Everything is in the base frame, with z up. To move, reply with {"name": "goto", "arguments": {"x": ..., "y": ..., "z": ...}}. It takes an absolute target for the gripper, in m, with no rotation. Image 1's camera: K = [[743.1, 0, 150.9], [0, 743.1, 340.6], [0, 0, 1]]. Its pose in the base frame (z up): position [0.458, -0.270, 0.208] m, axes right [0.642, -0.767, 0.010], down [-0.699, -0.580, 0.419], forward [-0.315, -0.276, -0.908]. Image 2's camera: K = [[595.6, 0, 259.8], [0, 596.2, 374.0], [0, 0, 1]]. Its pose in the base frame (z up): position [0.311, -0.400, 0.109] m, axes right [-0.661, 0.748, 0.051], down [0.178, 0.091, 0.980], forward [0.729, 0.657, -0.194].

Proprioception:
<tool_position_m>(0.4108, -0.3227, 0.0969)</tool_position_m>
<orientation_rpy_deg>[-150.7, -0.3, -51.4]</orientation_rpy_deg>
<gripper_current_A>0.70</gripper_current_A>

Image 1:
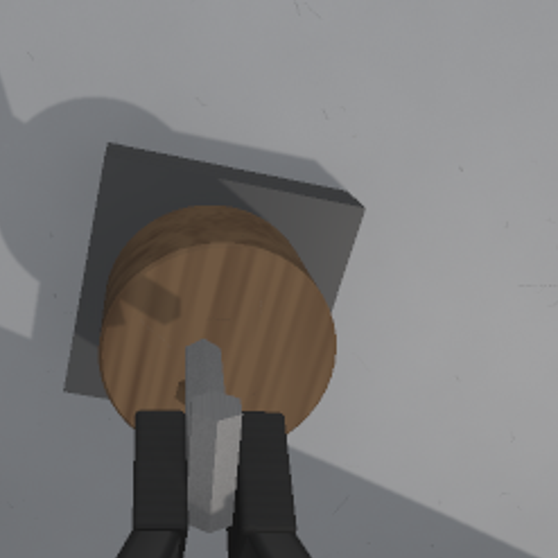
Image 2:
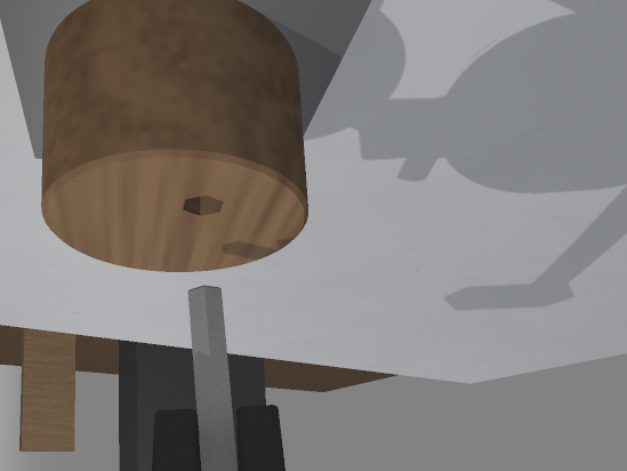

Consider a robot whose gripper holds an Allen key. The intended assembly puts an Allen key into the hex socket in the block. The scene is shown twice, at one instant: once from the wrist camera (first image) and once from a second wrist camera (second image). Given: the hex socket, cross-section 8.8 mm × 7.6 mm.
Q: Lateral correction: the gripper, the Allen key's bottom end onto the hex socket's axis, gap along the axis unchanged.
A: {"name": "goto", "arguments": {"x": 0.3980, "y": -0.3321, "z": 0.0969}}
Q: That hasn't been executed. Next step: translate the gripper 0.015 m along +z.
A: {"name": "goto", "arguments": {"x": 0.4108, "y": -0.3227, "z": 0.1119}}
